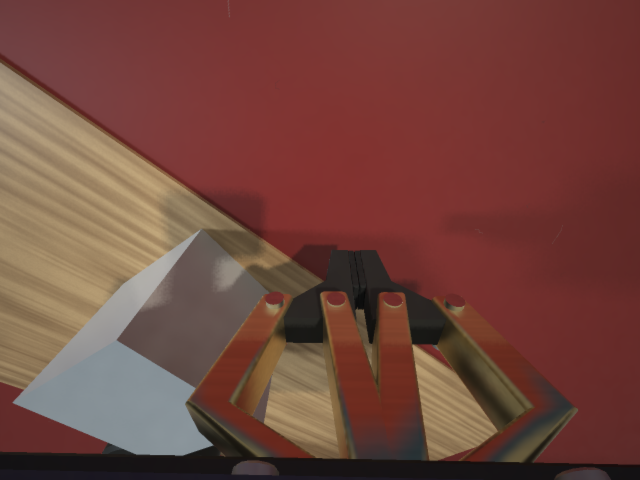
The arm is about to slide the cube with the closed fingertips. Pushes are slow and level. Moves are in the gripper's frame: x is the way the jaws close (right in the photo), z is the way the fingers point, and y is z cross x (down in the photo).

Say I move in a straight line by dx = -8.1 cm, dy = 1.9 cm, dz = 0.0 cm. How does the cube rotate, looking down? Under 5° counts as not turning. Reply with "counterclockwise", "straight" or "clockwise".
counterclockwise

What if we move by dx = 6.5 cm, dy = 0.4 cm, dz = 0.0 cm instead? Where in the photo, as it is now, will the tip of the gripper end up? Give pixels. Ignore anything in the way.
(541, 273)

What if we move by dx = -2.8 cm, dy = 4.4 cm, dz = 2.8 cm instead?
(288, 295)

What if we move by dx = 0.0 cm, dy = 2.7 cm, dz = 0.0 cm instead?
(348, 315)

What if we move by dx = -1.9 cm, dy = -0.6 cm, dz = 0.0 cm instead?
(295, 245)

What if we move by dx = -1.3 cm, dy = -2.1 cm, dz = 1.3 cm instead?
(314, 189)
